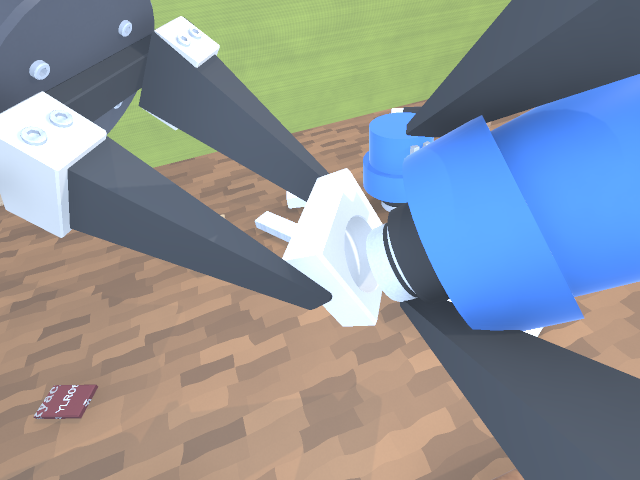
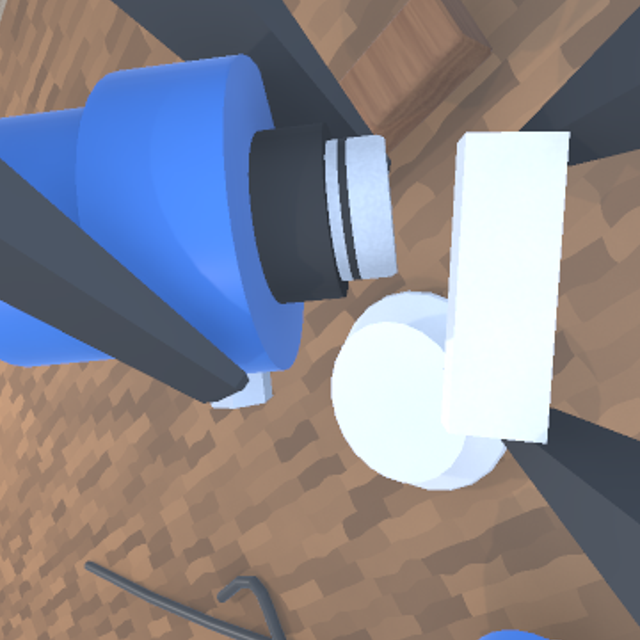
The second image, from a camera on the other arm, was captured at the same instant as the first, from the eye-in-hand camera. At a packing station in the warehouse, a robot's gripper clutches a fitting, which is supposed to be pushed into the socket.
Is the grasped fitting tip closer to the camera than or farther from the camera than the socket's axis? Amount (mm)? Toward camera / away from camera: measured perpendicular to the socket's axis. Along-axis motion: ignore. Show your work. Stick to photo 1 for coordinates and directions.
Photo 1: tip at (386, 265), socket at (364, 253)
Photo 2: tip at (391, 206), socket at (457, 269)
Let g be the gap along the axis, d the offset away from photo 1's camera, and s the offset downward in photo 1
s ≈ 5.4 mm
In photo 1 it looks 6.6 mm out along the axis: 0.89 g + 0.45 d - 0.01 s = 6.6
In photo 2 it looks -11.4 mm across the axis (down is positive): 0.68 d - 0.73 s = -11.4
Solving: g = 13.0 mm, d = -11.0 mm
Final answer: 11.0 mm closer
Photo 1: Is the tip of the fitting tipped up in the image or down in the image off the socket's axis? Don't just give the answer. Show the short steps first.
Tip at (386, 265)
50 mm back along its center line: (552, 201)
If it were straight, that would be at (566, 239)
The difference has a component of 39.4 px up in the image
At about 3.88 px/mm, that's 39.4 / 3.88 = 10.2 mm
Its back end leans asin(10.2 / 50) = 12° that way, so its tip points down in the image
Final answer: down
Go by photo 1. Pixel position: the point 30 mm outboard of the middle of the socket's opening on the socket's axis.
(442, 240)
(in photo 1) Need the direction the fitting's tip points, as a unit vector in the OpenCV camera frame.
[-0.77, 0.39, 0.51]
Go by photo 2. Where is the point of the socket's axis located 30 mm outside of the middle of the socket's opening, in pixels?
(308, 263)
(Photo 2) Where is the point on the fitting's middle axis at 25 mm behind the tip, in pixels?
(261, 220)
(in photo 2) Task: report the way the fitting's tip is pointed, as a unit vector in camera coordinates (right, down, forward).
[0.99, -0.09, -0.08]
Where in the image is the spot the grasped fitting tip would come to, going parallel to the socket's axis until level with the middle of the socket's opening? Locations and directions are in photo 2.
(459, 207)
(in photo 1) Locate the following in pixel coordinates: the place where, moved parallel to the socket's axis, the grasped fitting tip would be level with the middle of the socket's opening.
(353, 269)
